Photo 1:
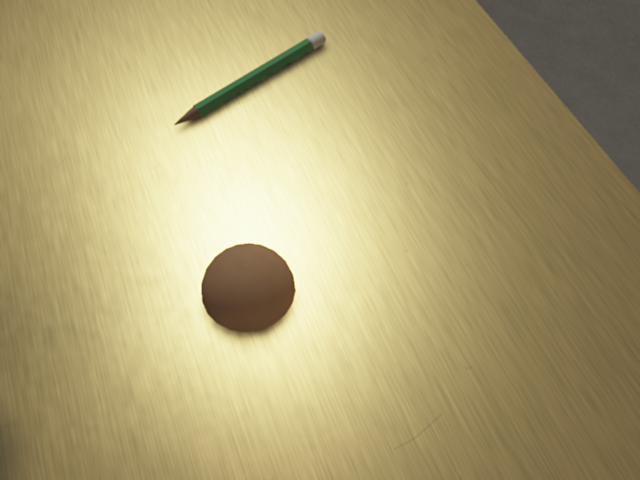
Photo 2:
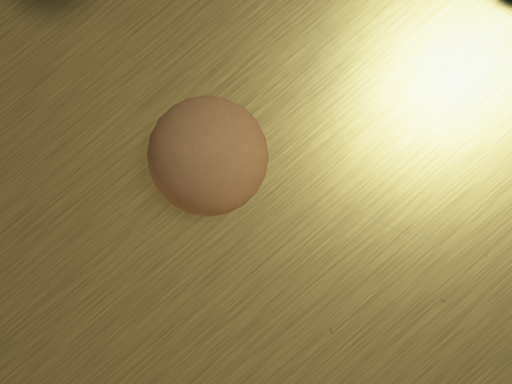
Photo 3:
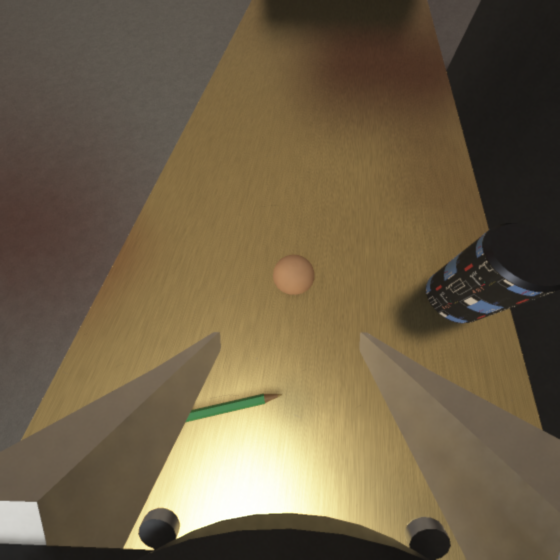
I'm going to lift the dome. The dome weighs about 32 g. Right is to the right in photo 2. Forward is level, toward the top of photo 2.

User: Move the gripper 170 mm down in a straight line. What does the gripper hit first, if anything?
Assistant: The table
